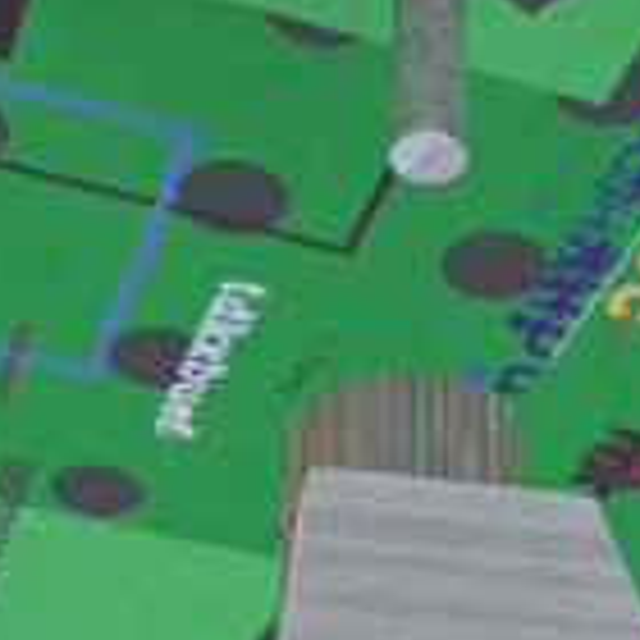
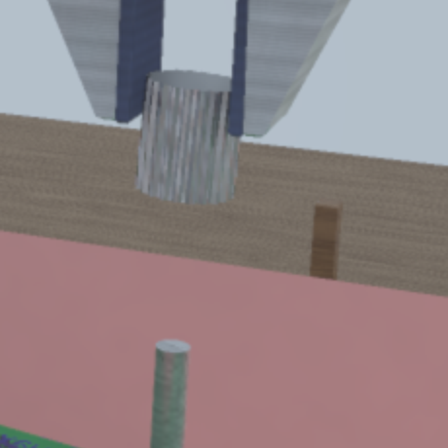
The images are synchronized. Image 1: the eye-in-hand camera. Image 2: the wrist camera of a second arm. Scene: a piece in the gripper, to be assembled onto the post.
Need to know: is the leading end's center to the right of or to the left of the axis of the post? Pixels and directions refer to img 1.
Left
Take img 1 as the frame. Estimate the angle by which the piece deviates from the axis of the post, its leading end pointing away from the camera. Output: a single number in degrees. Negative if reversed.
3
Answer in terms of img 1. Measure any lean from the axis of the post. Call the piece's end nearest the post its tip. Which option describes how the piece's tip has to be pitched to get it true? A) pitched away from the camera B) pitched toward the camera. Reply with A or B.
B
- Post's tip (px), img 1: (428, 157)
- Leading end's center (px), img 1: (403, 442)
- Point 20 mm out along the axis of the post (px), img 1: (425, 370)
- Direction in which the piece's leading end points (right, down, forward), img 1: [0.00, -0.79, 0.61]
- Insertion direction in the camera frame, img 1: [0.01, -0.82, 0.57]
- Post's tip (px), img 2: (173, 346)
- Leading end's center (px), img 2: (184, 189)
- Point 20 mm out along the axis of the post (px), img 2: (179, 229)
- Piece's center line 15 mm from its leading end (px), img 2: (194, 100)
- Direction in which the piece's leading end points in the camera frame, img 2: [-0.08, 0.97, 0.21]
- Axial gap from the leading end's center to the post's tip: 26.3 mm
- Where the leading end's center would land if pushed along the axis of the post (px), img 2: (175, 343)
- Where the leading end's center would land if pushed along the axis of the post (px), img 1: (408, 154)
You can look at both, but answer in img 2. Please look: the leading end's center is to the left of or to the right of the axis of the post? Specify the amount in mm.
Right, 0.3 mm
